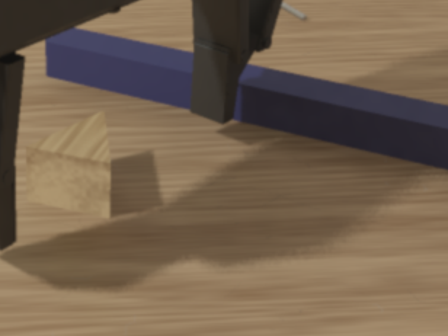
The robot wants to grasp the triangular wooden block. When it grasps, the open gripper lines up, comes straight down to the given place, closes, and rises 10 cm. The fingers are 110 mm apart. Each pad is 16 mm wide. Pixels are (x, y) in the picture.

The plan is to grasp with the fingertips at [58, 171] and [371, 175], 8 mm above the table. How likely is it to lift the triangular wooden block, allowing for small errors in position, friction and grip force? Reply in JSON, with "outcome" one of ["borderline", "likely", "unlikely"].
{"outcome": "unlikely"}
